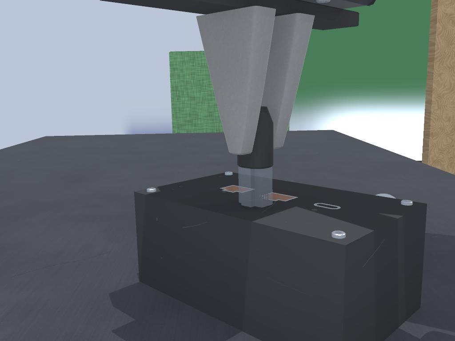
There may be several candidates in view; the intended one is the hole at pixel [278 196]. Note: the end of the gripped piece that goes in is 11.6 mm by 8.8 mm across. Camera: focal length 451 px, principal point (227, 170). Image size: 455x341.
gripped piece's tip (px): (255, 203)
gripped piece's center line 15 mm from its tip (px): (255, 165)
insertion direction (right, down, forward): [0.02, 0.98, 0.18]
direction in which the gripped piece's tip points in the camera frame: [0.02, 0.98, 0.18]

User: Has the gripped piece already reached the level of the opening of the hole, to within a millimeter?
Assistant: yes
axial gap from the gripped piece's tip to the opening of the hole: 0.02 cm
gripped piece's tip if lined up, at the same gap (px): (278, 196)
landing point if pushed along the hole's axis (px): (255, 204)

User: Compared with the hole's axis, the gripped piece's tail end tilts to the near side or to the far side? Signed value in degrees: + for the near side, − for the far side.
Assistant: 0

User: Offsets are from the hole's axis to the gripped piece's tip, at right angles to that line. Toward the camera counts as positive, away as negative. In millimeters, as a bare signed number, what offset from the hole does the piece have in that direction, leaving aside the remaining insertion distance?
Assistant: 12.2

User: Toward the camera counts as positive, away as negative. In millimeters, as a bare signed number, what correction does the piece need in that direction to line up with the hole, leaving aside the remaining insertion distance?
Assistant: -12.2
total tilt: 0°
